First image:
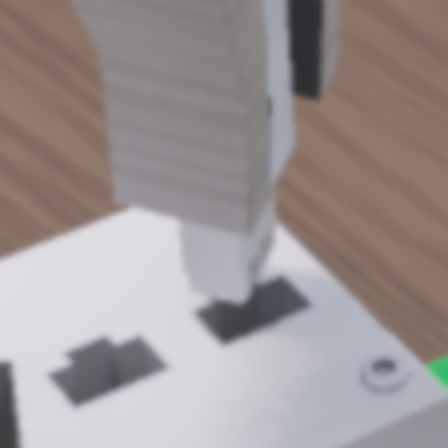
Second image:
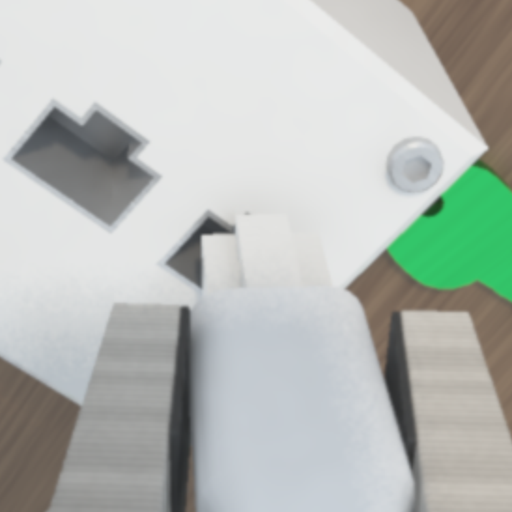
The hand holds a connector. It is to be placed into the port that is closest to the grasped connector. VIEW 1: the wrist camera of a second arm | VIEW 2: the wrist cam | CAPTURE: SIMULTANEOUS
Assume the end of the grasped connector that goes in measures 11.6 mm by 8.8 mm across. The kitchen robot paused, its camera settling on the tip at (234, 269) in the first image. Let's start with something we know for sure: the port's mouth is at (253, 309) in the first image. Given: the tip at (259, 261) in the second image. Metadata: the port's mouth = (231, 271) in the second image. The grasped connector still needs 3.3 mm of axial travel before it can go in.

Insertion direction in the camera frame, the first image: [0.02, 0.77, 0.63]
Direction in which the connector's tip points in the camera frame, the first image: [0.02, 0.78, 0.63]
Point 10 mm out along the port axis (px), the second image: (237, 324)
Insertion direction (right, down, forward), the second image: [-0.06, -0.52, 0.86]
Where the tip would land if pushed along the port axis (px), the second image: (257, 244)
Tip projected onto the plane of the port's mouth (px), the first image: (236, 291)

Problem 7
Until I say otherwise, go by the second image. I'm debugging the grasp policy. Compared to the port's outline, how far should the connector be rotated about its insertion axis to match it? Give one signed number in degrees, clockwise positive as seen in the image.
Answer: 40°

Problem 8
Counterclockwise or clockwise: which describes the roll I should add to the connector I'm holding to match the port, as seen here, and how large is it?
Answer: Clockwise, 40°.

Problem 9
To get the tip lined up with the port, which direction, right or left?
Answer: Left

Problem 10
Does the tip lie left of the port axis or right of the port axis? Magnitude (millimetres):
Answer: Right, 3.0 mm

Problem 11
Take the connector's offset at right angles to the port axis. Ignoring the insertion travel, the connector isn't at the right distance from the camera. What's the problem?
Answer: It's too close to the camera.

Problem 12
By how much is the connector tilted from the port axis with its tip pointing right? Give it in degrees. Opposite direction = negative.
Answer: 0

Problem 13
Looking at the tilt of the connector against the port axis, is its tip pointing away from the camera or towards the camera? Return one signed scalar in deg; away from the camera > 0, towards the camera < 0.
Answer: 0

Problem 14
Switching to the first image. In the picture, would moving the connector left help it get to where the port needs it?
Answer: No

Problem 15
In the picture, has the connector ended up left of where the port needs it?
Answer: Yes
